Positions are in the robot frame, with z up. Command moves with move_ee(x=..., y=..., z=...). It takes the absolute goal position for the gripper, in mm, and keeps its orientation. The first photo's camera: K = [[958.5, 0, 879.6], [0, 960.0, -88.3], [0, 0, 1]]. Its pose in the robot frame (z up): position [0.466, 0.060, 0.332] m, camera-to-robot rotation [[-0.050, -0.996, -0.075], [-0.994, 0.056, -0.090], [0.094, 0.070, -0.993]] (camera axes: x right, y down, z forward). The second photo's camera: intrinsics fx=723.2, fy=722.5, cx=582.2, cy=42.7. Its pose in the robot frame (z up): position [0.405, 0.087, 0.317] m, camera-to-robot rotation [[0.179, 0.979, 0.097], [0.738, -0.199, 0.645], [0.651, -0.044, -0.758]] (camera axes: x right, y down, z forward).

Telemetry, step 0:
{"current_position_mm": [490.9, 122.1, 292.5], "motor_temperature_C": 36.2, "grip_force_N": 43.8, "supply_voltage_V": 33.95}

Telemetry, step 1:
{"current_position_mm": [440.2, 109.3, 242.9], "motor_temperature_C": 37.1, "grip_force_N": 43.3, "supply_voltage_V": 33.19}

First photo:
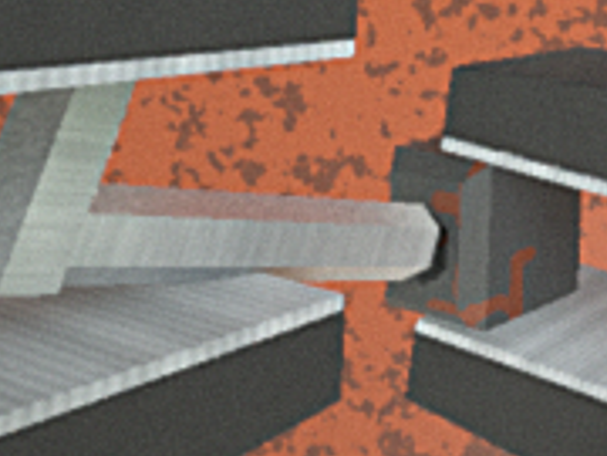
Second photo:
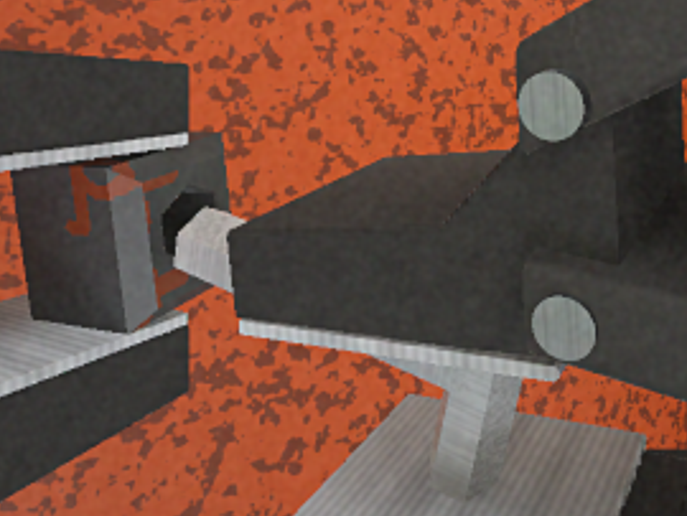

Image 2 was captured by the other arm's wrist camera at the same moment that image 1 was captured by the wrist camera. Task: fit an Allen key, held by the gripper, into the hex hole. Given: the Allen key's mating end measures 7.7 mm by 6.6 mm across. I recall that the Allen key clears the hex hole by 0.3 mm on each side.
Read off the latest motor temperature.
37.1 C
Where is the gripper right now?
[440.2, 109.3, 242.9]
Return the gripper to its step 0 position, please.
move_ee(x=490.9, y=122.1, z=292.5)
